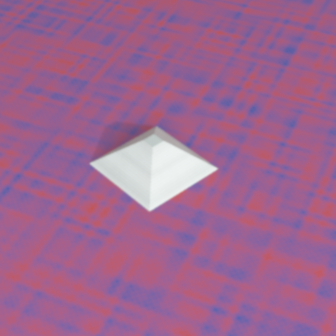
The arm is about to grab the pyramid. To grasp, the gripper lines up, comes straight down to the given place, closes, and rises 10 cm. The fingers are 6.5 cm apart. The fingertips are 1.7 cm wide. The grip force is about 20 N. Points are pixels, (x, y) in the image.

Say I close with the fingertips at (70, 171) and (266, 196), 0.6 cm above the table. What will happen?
It slips out of the fingers as they lift.
